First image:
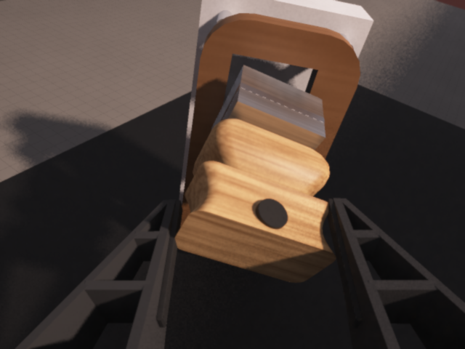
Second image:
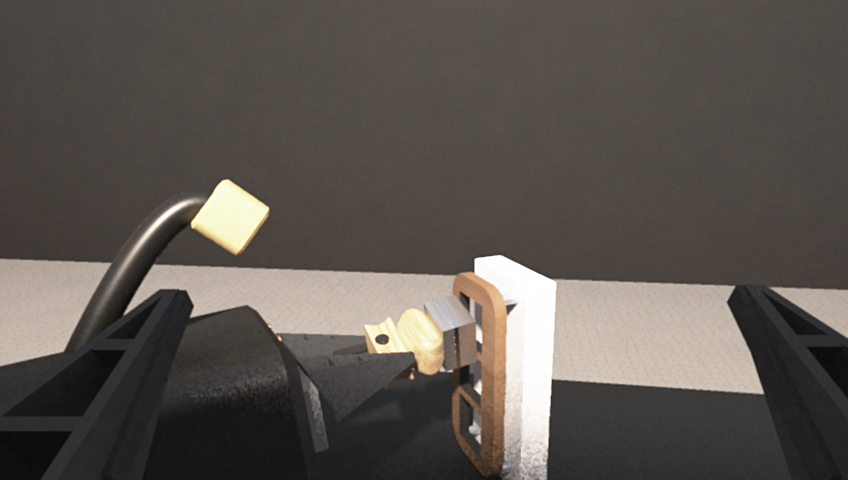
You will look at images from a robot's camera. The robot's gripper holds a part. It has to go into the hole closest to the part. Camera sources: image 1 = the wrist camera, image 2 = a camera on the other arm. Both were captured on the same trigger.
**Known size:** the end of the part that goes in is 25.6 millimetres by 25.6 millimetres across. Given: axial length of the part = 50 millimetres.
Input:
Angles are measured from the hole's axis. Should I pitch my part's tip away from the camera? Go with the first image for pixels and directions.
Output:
Yes.
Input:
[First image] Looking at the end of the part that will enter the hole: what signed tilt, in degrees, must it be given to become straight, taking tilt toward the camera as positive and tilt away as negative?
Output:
-8°
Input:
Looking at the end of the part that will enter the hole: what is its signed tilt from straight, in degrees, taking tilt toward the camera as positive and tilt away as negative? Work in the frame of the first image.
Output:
8°
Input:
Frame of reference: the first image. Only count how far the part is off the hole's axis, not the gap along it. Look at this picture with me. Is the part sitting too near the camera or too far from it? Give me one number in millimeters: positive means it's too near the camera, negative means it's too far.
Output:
-2.5 mm
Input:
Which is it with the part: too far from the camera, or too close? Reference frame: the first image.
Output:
Too far from the camera, 2.5 mm.
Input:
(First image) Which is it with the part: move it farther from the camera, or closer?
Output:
Move it closer to the camera, 2.5 mm.
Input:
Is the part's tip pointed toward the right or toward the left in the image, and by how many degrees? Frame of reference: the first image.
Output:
Toward the right, 5°
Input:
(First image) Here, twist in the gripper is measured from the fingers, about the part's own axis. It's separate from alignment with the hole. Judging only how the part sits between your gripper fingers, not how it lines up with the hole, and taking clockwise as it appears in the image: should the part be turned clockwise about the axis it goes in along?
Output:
No
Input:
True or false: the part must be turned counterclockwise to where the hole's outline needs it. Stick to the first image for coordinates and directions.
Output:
True
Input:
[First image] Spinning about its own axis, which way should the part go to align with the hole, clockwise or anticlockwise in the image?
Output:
It should go anticlockwise.
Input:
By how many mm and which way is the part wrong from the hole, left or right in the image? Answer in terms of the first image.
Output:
0.6 mm left
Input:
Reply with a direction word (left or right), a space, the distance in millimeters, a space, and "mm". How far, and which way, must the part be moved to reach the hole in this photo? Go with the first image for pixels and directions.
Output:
right 0.6 mm
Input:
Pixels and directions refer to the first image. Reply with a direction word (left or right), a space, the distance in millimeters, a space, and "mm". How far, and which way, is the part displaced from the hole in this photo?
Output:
left 0.6 mm
